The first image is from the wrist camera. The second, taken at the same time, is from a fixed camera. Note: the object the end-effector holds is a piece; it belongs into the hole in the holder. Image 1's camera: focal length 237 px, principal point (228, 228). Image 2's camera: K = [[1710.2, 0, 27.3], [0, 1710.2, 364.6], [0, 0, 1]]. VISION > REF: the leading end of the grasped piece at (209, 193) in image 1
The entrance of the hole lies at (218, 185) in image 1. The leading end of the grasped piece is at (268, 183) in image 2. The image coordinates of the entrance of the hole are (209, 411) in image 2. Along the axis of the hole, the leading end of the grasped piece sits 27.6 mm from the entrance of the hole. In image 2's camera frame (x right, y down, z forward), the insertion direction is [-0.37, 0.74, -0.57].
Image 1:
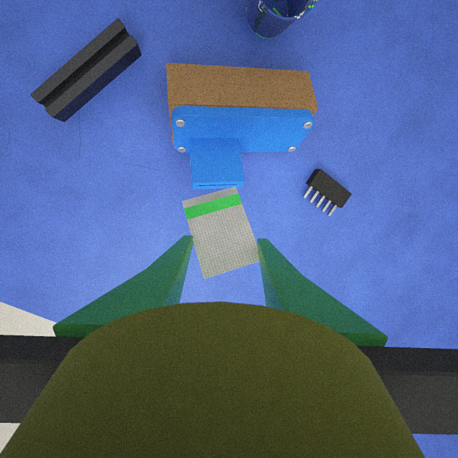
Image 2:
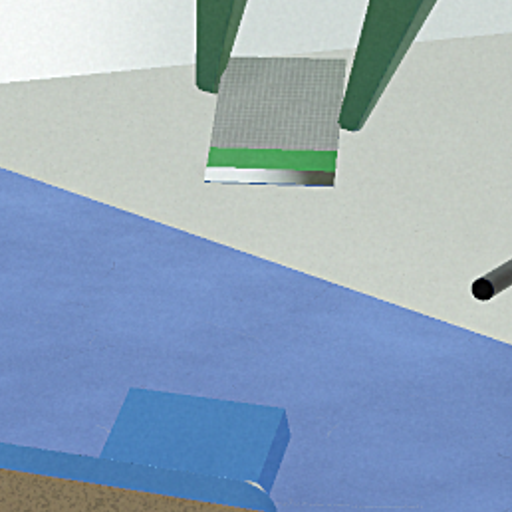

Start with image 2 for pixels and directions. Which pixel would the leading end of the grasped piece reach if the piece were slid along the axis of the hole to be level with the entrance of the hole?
(229, 276)
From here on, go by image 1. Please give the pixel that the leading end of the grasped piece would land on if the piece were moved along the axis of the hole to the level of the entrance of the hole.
(204, 145)
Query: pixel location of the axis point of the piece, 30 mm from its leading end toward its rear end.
(227, 251)
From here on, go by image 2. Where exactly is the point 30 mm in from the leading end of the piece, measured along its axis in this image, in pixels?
(281, 84)
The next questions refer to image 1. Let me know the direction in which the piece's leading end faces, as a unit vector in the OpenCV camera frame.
[-0.30, -0.90, 0.31]
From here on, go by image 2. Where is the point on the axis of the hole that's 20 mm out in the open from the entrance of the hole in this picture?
(236, 346)
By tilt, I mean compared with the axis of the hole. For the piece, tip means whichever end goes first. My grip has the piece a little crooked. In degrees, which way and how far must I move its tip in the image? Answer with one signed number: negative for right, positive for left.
11°
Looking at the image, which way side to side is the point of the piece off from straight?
Right
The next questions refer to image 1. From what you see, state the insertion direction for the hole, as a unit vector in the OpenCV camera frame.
[-0.11, -0.95, 0.28]
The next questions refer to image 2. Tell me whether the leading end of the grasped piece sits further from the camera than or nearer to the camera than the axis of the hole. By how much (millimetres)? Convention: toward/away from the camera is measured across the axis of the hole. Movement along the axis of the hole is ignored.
nearer, 46 mm
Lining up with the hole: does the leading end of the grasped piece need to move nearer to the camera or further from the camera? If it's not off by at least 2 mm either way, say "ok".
further
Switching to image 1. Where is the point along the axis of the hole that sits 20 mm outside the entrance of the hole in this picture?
(221, 211)
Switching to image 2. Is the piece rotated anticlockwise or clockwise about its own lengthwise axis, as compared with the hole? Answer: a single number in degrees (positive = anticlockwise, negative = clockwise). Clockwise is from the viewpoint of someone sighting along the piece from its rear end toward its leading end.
8
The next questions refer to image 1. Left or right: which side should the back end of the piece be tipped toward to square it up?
Left
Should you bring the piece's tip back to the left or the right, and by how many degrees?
The right, 11°
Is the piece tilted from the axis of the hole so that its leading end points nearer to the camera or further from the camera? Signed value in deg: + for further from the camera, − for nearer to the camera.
3
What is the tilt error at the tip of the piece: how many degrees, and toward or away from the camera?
3° away from the camera
